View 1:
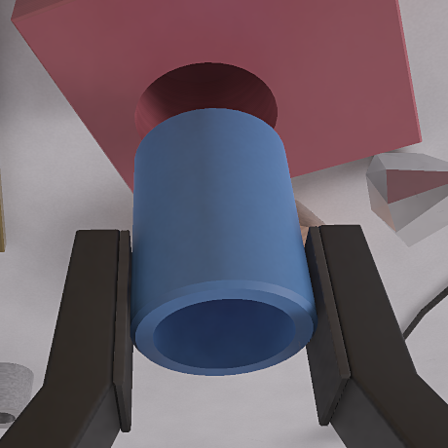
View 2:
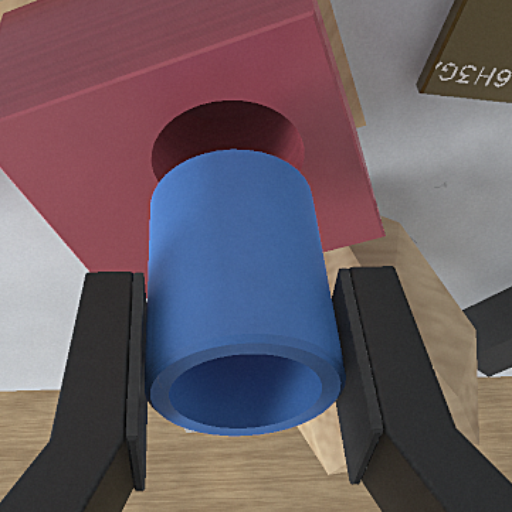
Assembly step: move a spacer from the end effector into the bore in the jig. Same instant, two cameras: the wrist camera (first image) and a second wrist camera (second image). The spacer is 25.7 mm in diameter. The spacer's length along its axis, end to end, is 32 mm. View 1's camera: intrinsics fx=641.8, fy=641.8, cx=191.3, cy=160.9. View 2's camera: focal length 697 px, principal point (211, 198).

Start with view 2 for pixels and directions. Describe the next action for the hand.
It's lined up and straight, so push it straight in.
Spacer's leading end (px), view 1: (210, 164)
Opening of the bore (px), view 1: (206, 119)
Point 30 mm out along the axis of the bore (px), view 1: (217, 255)
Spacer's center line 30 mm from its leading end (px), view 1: (223, 323)
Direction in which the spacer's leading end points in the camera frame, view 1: [-0.04, -0.73, 0.68]
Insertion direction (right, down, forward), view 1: [-0.04, -0.73, 0.69]
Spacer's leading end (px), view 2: (231, 209)
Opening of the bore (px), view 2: (227, 160)
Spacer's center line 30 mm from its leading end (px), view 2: (244, 380)
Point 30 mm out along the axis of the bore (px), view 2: (239, 307)
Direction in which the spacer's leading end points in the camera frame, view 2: [-0.04, -0.72, 0.69]
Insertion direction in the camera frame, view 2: [-0.04, -0.73, 0.69]
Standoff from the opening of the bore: 11 mm
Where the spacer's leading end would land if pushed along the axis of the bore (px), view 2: (227, 160)
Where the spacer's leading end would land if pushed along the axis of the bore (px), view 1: (206, 119)
